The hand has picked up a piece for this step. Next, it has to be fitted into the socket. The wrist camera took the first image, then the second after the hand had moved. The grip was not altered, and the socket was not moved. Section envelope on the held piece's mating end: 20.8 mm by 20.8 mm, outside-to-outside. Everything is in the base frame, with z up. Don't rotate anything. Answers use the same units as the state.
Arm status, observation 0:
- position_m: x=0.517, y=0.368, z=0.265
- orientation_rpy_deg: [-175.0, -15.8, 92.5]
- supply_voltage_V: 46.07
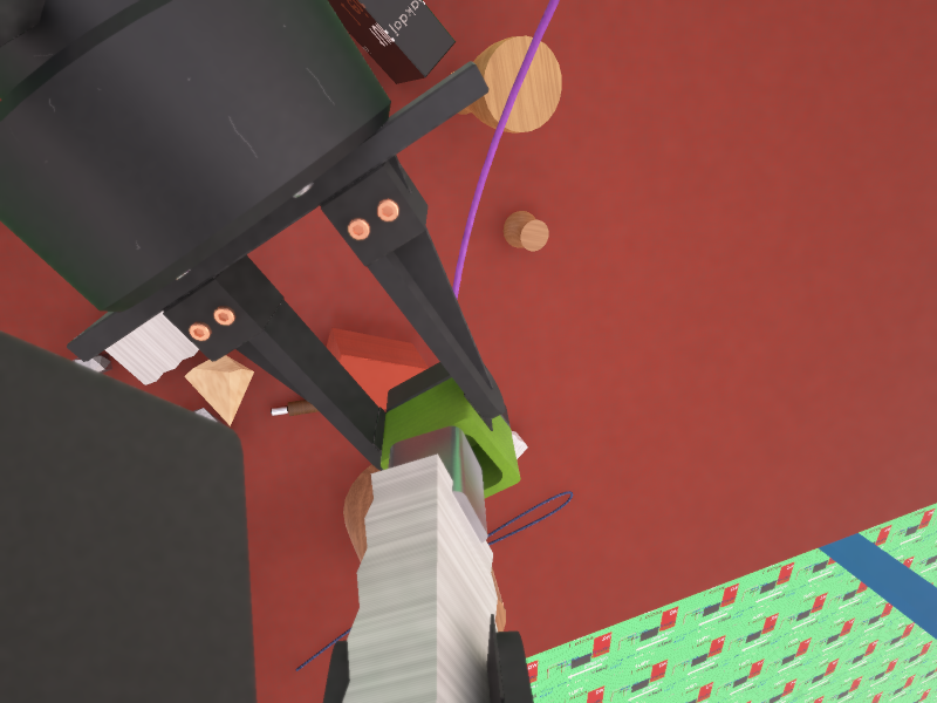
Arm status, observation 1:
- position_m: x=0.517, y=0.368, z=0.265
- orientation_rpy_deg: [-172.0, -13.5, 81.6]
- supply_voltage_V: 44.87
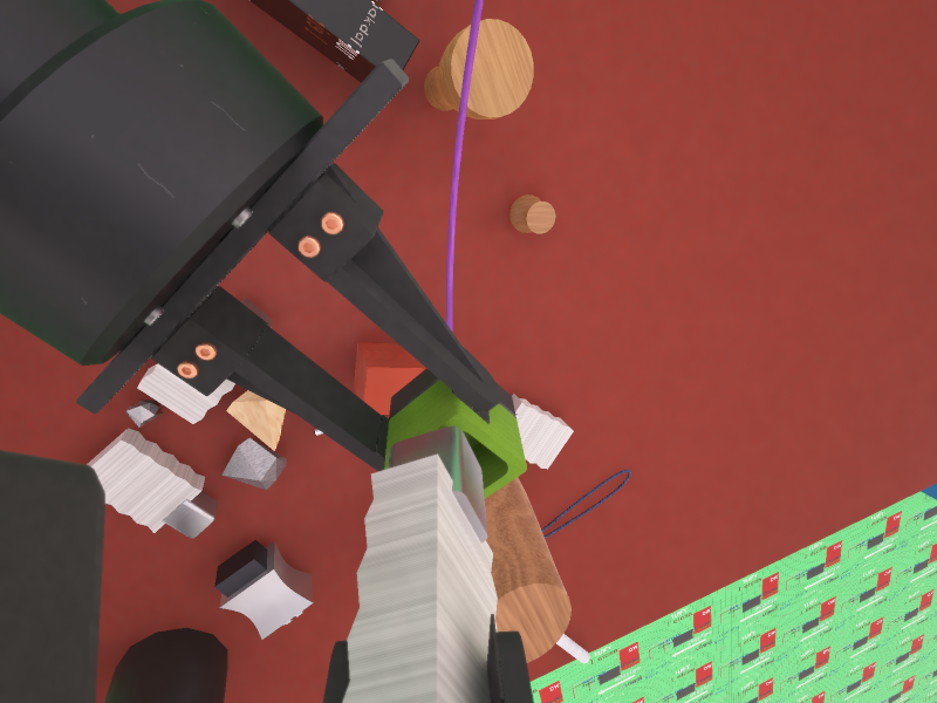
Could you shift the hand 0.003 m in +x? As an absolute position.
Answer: x=0.520, y=0.368, z=0.265
